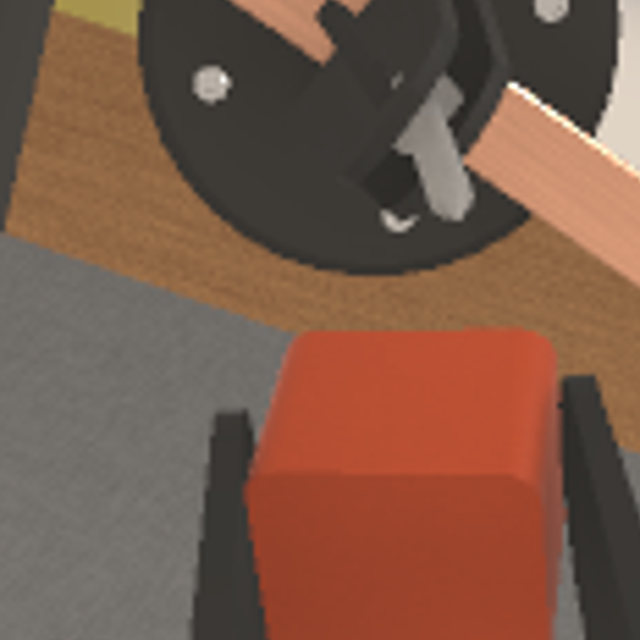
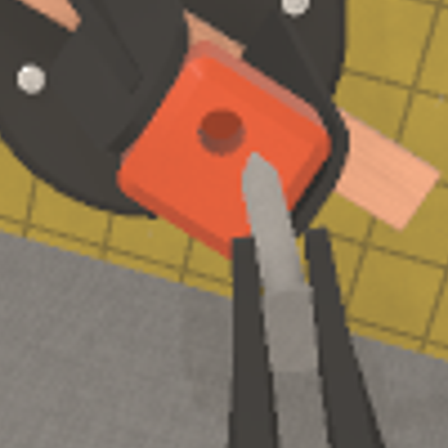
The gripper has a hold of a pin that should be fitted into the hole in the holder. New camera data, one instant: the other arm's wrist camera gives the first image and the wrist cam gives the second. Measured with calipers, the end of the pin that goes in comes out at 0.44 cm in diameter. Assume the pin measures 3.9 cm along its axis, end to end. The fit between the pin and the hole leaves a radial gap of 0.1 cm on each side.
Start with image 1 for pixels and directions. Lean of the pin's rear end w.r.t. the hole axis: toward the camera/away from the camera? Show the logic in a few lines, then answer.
Tip at (457, 216)
30 mm back along its center line: (428, 132)
If it were straight, that would be at (485, 77)
The difference has a component of 59.1 px away from the camera
At about 8.47 px/mm, that's 59.1 / 8.47 = 7.0 mm
Its rear end leans asin(7.0 / 30) = 13° that way, so its tip points toward the camera
Answer: away

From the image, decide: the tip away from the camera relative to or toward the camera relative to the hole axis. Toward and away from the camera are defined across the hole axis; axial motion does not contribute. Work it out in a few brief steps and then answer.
Tip at (457, 216), hole at (458, 389)
Gap along the axis ≈ 24.2 mm
Pushed straight in, it lands at (429, 358)
Its miss has a component of 24.9 px toward the camera
Scale that way ≈ 9.78 px/mm
Offset = 24.9 / 9.78 = 2.5 mm
Answer: toward

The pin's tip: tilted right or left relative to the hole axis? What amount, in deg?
10 degrees right
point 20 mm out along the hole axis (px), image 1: (479, 267)
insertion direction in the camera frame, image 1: [-0.17, 0.58, -0.79]
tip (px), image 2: (254, 154)
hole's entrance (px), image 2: (221, 132)
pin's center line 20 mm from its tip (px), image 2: (273, 237)
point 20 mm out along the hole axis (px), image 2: (223, 159)
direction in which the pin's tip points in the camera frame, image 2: [-0.05, -0.51, 0.86]
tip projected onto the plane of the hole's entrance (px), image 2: (248, 122)

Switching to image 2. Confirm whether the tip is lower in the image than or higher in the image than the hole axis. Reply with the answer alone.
higher
